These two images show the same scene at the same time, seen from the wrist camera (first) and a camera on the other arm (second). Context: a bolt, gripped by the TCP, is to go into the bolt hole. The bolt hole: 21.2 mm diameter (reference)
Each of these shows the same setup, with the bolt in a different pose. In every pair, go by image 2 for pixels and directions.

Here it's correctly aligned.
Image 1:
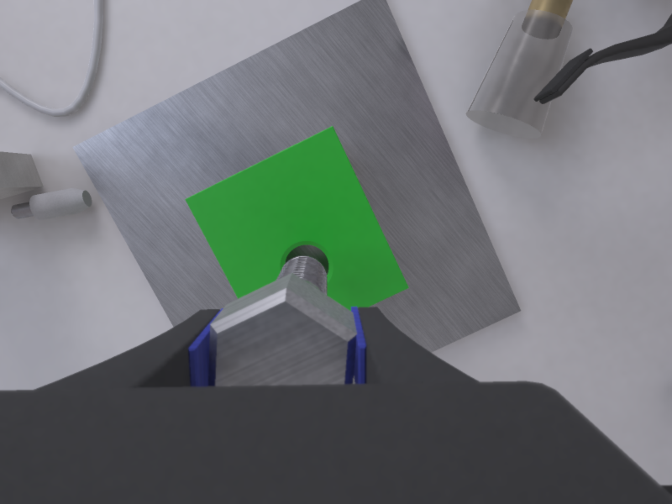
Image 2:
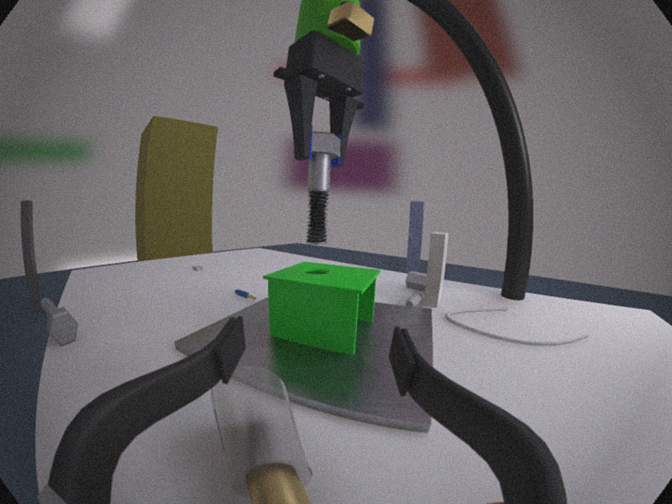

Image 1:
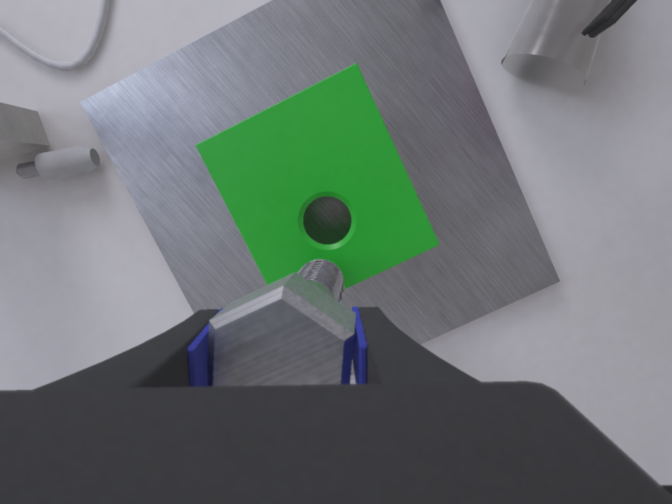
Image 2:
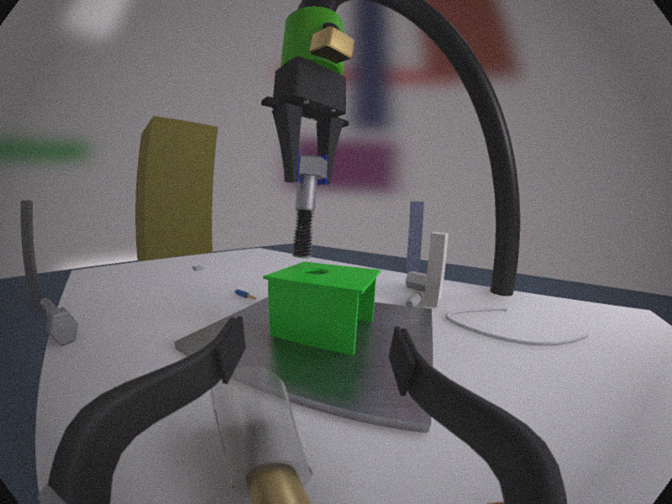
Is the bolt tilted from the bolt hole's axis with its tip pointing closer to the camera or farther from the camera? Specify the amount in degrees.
closer, 1°
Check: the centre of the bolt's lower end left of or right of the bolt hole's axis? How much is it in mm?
left, 14 mm
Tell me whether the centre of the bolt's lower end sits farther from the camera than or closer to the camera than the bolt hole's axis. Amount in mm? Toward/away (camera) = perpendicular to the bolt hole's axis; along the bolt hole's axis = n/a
farther, 21 mm
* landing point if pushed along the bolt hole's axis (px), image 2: [301, 266]

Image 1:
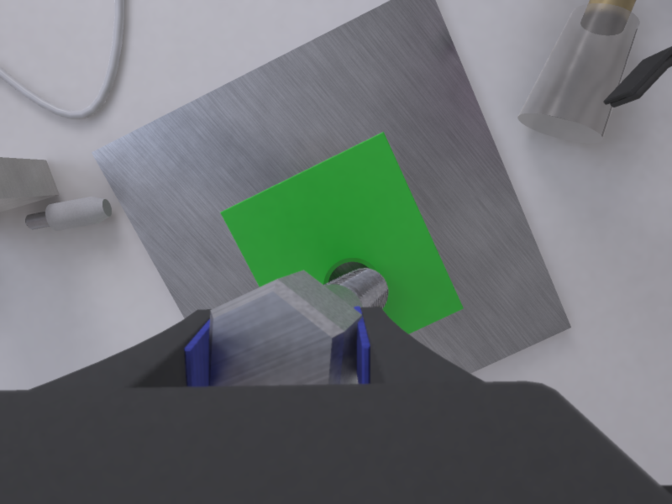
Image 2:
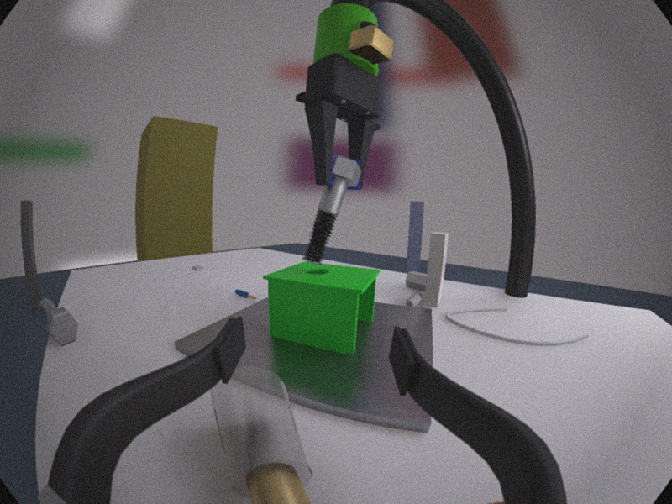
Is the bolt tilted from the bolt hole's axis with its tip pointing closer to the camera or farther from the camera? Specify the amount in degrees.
closer, 8°
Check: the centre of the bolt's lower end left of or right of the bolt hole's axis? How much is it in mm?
left, 4 mm
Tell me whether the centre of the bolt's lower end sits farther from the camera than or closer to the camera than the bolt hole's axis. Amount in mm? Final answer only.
closer, 3 mm
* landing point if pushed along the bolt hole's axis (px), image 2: [311, 271]

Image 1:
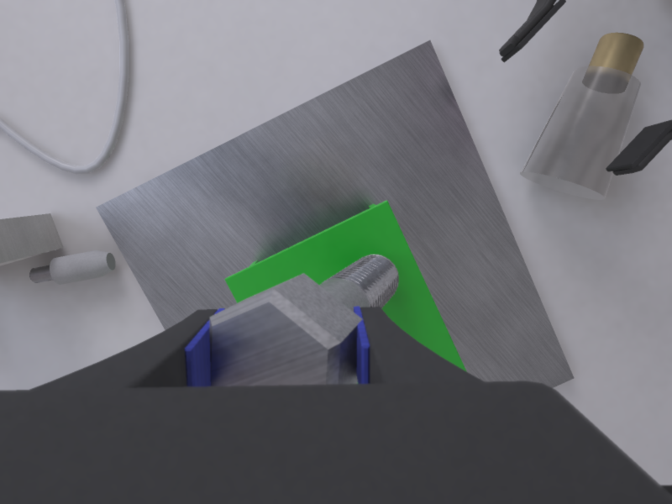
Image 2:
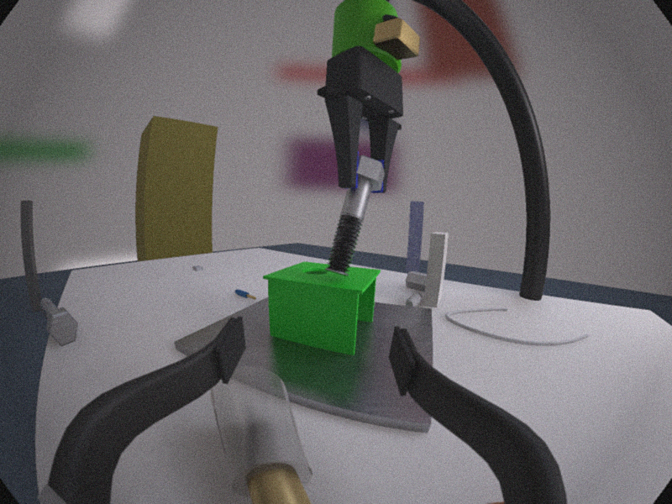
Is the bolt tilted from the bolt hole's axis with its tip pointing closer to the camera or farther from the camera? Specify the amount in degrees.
closer, 14°
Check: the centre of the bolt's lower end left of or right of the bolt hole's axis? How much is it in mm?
right, 17 mm
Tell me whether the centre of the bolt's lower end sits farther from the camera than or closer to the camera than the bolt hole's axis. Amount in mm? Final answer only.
closer, 30 mm
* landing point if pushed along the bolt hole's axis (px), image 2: [336, 280]

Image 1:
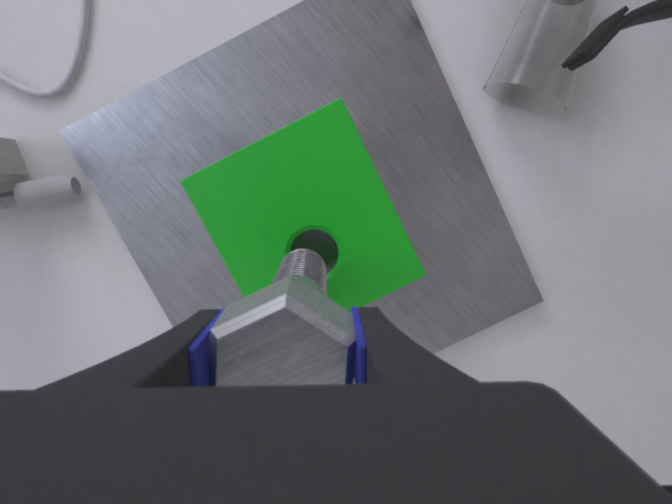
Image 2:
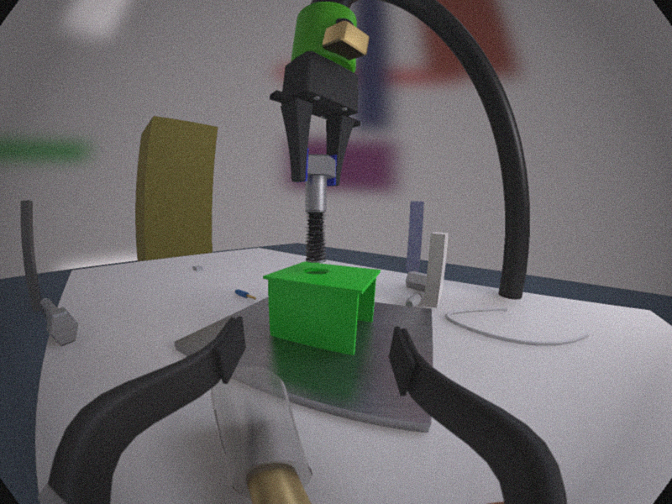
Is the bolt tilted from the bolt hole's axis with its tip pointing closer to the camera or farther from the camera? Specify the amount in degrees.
closer, 2°
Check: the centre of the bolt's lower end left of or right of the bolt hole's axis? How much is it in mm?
0 mm
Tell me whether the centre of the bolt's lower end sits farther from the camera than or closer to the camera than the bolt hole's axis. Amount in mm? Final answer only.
farther, 7 mm
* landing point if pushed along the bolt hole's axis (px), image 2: [315, 269]

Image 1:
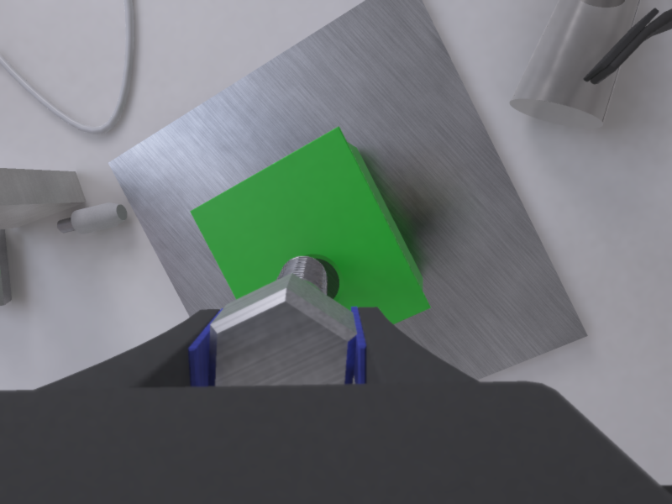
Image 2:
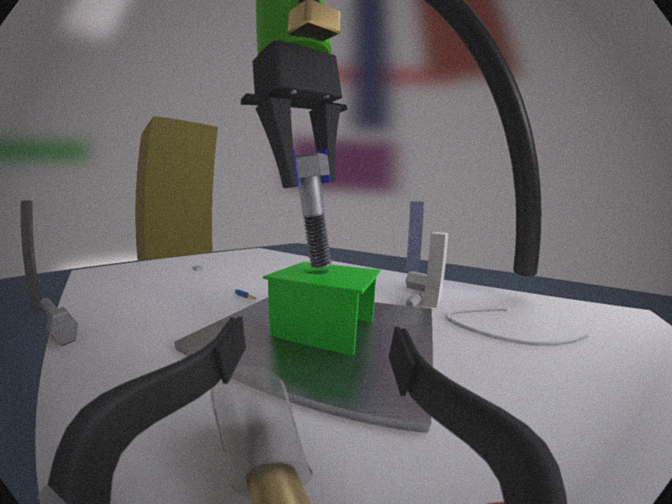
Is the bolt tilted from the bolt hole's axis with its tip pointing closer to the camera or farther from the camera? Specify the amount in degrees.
farther, 7°
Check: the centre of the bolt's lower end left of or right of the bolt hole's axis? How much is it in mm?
right, 4 mm
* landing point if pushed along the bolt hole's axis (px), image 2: [320, 271]
